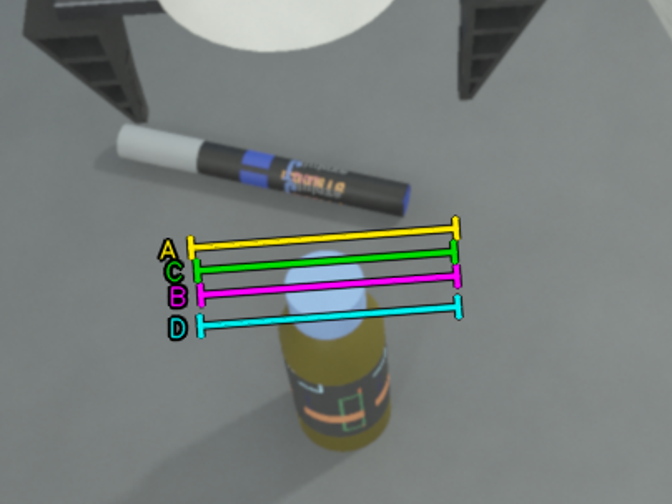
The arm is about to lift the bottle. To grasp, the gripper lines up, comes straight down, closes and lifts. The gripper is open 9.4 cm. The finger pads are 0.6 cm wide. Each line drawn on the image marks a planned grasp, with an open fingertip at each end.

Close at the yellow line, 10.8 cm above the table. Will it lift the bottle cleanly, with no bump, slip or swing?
No.
